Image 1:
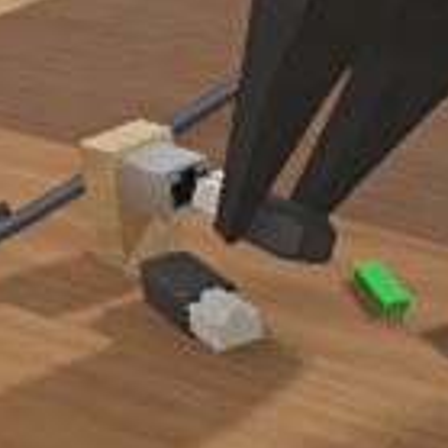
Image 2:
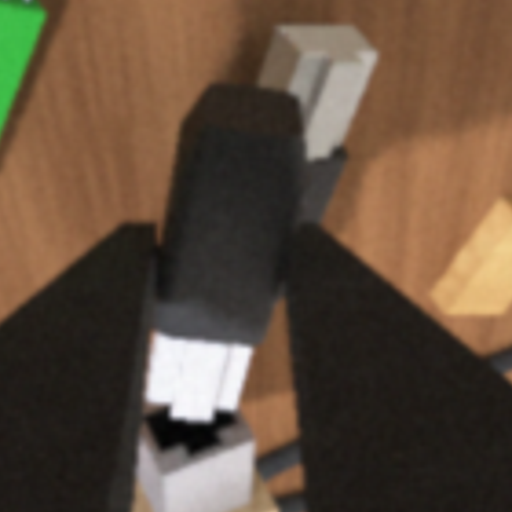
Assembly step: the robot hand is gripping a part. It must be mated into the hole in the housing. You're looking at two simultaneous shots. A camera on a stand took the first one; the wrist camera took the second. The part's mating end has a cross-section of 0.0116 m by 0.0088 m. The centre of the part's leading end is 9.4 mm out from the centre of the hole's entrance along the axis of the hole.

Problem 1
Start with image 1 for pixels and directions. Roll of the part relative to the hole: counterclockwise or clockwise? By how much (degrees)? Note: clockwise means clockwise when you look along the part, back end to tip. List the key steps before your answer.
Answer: Across its tip, its midline runs from [209, 211] to [219, 176]
Matched to the hole, that would run from [216, 210] to [212, 177]
So it's rolled about 25° clockwise
=> clockwise, 25°
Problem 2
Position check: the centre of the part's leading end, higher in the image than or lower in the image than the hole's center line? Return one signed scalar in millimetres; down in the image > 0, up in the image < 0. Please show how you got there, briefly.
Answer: Tip at [214, 194], hole at [189, 189]
Gap along the axis ≈ 9.4 mm
Pushed straight in, it lands at [189, 186]
Its miss has a component of 3.3 px up in the image
Scale that way ≈ 4.04 px/mm
Offset = 3.3 / 4.04 = 0.8 mm
=> -0.8
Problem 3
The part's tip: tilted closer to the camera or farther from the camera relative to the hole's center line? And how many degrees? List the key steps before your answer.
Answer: Tip at [214, 194]
30 mm back along its center line: [279, 226]
If it were straight, that would be at [297, 219]
The difference has a component of 13.3 px closer to the camera
At about 2.99 px/mm, that's 13.3 / 2.99 = 4.4 mm
Its back end leans asin(4.4 / 30) = 8° that way, so its tip points farther from the camera
=> farther, 8°
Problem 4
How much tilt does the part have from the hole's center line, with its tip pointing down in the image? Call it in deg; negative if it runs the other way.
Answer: -5
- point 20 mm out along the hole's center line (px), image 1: [243, 206]
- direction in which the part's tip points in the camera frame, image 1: [-0.56, -0.25, 0.79]
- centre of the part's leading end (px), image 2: [191, 386]
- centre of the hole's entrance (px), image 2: [189, 419]
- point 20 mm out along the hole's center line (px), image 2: [187, 332]
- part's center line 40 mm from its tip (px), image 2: [243, 155]
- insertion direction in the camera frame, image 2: [0.00, 0.67, 0.74]
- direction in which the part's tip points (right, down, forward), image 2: [-0.16, 0.71, 0.68]
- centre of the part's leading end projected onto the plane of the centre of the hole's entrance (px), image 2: [192, 424]
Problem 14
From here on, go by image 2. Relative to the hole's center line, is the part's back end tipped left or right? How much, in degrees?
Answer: right, 9°
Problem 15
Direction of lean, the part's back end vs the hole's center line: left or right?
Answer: right
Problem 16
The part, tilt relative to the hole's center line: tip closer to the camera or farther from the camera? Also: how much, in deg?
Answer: closer, 4°
